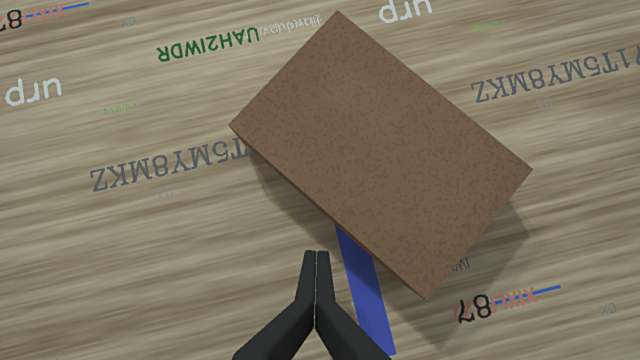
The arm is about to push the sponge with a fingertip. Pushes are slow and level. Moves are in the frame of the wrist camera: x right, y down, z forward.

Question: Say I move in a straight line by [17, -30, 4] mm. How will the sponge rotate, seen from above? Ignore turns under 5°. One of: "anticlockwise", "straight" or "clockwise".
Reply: straight
